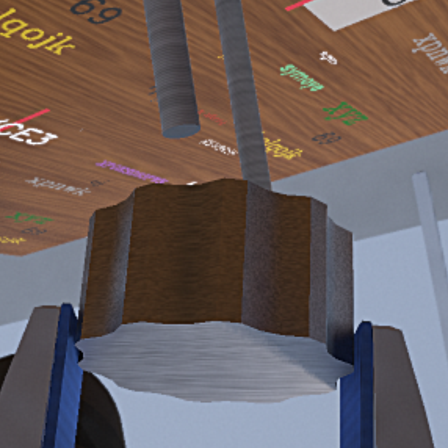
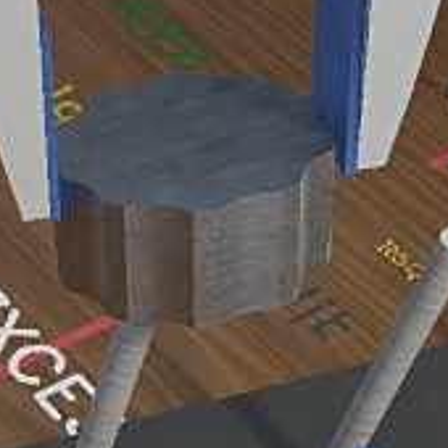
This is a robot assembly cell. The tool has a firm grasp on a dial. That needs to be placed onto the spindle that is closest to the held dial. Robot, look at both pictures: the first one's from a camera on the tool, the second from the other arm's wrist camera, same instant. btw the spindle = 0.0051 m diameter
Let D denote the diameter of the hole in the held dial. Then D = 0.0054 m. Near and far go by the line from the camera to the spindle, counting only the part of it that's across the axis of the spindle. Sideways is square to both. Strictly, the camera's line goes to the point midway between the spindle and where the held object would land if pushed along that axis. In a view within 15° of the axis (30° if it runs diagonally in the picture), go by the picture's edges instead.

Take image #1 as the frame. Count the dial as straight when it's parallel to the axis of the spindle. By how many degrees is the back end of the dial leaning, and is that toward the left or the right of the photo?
11°, toward the left.

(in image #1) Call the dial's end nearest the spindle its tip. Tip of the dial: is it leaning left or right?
Right.

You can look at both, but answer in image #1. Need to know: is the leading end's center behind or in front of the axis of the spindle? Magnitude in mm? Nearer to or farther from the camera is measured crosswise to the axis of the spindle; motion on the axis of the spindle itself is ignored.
3 mm behind

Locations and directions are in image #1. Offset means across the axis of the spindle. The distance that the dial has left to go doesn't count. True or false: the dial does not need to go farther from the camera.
True

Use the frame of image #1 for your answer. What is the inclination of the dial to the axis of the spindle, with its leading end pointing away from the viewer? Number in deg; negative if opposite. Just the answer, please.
14
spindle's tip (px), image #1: (181, 131)
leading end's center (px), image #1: (217, 243)
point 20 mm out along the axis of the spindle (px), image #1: (203, 278)
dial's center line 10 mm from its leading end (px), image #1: (212, 313)
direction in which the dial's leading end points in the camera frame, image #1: [0.10, -0.93, 0.36]
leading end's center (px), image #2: (188, 250)
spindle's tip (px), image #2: (139, 313)
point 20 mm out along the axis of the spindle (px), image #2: (174, 211)
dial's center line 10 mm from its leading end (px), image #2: (187, 186)
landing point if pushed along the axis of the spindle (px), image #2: (161, 326)
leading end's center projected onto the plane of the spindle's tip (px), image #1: (200, 134)

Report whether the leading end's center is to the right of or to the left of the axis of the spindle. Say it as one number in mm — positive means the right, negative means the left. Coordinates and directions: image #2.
3

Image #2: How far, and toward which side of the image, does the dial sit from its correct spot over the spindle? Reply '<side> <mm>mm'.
right 3mm

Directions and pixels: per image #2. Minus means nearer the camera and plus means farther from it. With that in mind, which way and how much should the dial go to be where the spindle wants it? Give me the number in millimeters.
+1 mm

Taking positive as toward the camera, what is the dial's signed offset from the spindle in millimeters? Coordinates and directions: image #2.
+1 mm
